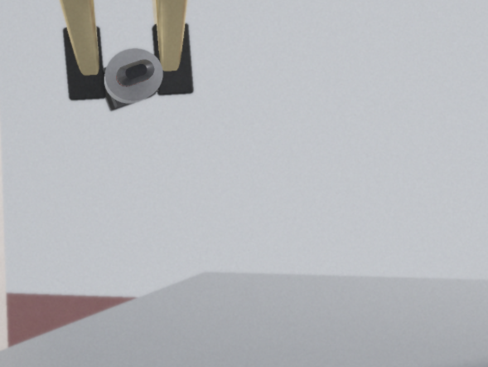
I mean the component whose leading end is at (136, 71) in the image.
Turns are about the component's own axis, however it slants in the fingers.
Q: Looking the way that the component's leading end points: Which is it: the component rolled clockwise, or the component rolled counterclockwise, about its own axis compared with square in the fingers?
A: Clockwise
